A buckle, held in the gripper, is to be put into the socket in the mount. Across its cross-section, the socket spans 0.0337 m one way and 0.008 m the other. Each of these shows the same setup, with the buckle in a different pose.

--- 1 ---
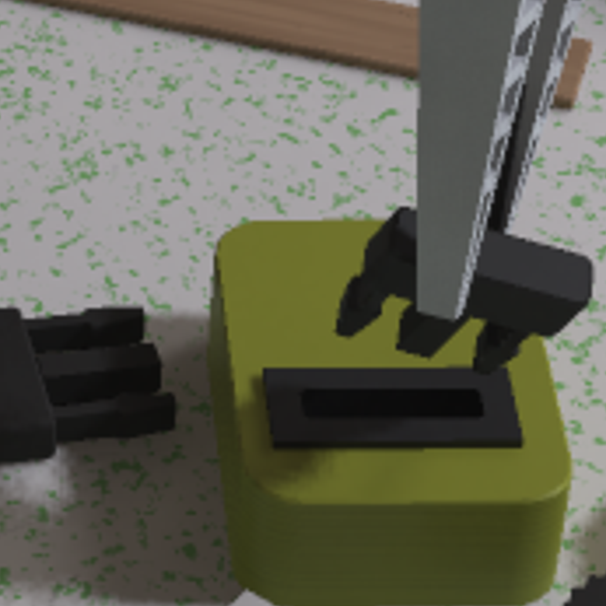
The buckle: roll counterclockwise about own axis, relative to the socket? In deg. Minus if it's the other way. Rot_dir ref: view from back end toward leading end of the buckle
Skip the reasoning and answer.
-9
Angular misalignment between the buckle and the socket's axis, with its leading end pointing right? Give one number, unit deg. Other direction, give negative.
-17
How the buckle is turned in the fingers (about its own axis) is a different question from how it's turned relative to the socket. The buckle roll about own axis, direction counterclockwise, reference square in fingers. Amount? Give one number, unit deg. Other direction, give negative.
30
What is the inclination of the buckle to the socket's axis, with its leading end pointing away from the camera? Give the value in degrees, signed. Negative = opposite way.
26
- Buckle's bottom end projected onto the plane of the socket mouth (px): (406, 400)

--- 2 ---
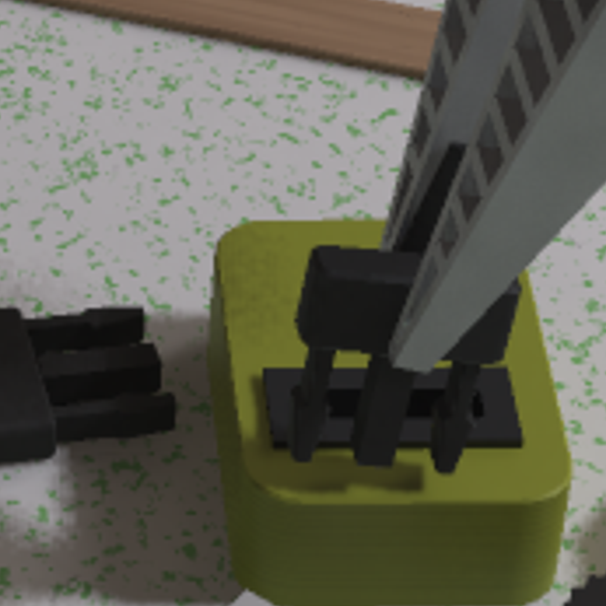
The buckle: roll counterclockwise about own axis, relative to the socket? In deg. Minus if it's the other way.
2
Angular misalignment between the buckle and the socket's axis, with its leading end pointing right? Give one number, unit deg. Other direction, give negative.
-6
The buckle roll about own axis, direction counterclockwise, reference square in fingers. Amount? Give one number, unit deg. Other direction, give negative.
-1
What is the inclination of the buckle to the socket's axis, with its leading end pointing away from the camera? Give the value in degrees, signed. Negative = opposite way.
-10
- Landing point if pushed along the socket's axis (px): (368, 471)

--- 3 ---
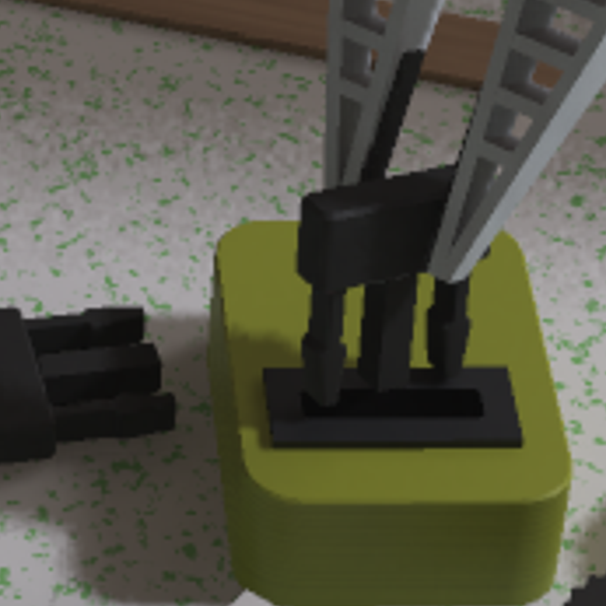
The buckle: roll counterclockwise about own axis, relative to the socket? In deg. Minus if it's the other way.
23
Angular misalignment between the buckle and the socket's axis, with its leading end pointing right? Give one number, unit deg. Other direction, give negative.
1
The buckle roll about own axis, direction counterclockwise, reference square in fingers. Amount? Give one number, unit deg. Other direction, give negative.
-27
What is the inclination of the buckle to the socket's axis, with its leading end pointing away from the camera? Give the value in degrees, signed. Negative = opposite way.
-11
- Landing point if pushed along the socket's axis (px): (381, 392)

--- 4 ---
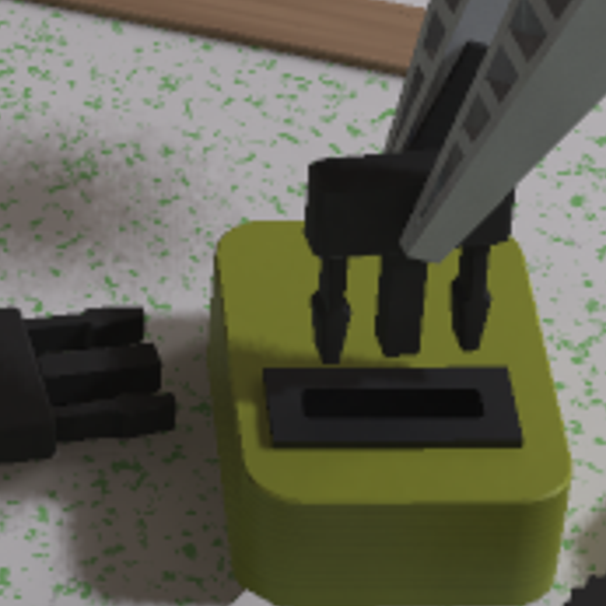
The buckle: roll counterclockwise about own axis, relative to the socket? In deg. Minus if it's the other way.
8
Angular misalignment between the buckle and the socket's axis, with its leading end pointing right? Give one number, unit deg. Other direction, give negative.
1
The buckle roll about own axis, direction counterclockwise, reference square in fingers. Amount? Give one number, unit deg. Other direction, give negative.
0
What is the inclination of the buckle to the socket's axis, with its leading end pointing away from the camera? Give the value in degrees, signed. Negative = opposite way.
-4
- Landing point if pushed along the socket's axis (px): (392, 376)

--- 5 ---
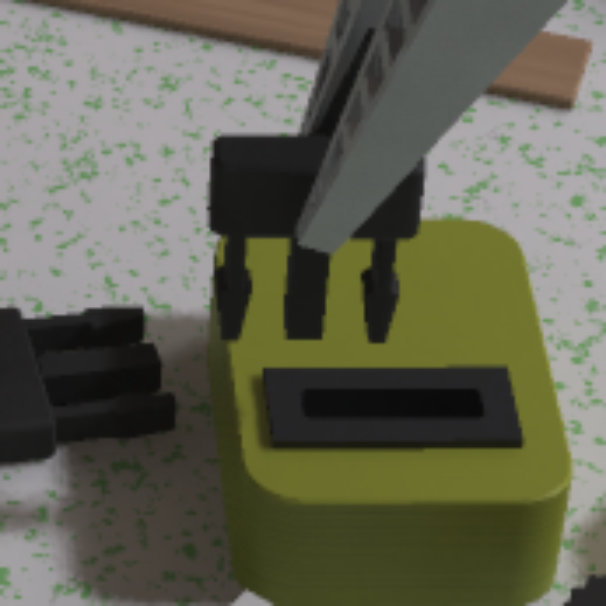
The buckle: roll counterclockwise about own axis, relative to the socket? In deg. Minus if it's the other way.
-2
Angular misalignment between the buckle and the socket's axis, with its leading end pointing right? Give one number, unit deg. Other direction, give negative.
0
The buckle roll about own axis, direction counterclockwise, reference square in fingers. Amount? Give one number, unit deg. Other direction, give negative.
0
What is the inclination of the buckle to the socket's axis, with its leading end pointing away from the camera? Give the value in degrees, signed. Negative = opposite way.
-1
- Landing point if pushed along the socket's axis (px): (294, 409)

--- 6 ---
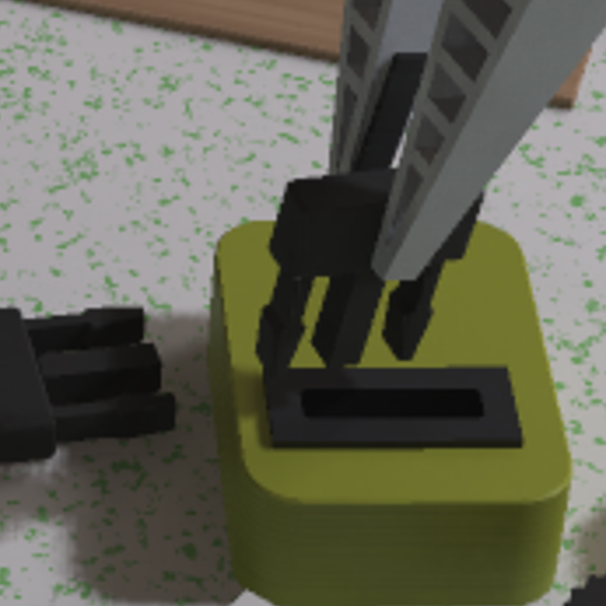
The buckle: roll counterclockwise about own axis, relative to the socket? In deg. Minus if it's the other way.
20
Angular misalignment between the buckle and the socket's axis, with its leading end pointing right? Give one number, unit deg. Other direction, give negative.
-9
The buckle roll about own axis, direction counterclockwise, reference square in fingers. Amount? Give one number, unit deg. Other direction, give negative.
0
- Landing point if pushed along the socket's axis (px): (329, 397)

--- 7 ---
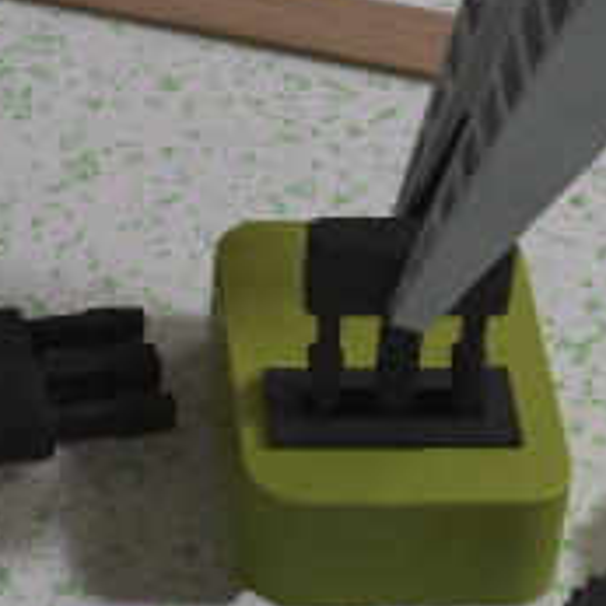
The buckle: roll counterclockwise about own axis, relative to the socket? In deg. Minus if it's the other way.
0
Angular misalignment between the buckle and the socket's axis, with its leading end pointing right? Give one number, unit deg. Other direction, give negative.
0
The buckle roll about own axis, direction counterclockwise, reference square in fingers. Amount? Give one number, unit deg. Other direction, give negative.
3
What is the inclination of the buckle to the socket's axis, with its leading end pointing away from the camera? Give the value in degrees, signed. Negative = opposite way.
0
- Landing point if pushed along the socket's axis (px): (392, 402)

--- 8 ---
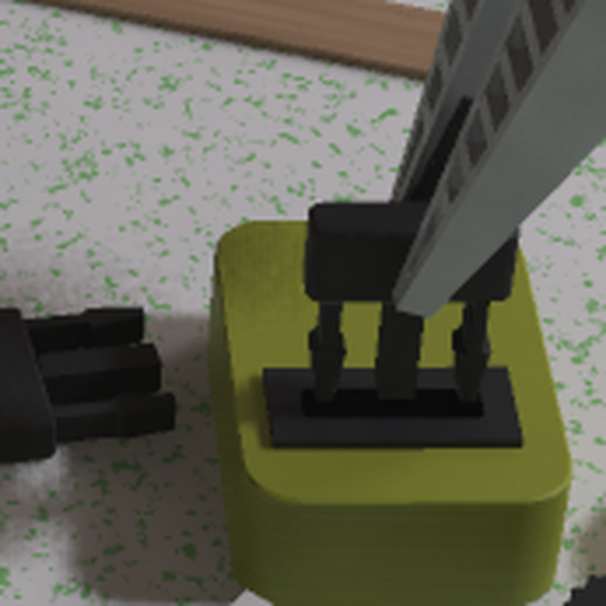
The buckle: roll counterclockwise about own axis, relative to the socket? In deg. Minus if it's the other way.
0
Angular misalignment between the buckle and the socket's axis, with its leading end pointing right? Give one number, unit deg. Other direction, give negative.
0
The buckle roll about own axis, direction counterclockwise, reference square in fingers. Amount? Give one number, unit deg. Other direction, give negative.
0
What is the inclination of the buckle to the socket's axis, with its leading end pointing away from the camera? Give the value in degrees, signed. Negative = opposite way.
0
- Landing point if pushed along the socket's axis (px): (392, 403)
